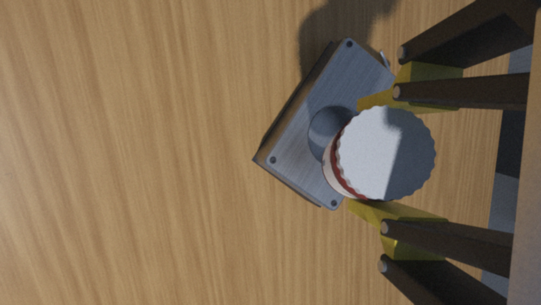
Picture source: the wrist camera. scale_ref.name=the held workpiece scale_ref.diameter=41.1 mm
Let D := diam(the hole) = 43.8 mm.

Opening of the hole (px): (337, 135)
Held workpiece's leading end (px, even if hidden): (354, 164)
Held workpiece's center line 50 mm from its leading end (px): (370, 158)
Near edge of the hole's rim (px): (309, 133)
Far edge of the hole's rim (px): (364, 138)
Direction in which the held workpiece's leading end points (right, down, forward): [0.06, 0.09, 0.99]
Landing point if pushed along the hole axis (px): (327, 159)
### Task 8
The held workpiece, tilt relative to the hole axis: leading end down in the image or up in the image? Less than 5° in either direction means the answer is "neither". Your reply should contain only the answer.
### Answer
Down
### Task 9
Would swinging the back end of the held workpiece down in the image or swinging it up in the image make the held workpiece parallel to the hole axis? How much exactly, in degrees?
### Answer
Down, 6°
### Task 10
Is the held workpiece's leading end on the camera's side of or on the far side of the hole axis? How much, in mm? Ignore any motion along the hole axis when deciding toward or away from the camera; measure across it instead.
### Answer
Camera's side, 6.1 mm
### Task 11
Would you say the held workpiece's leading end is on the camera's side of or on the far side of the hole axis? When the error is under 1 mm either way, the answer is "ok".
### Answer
Camera's side
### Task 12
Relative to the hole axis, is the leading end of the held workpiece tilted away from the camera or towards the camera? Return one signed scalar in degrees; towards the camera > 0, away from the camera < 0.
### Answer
-20
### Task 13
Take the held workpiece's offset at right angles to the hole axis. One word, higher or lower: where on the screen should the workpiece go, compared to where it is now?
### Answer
higher
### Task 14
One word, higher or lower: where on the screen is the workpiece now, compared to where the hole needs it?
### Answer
lower
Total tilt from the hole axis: 21°
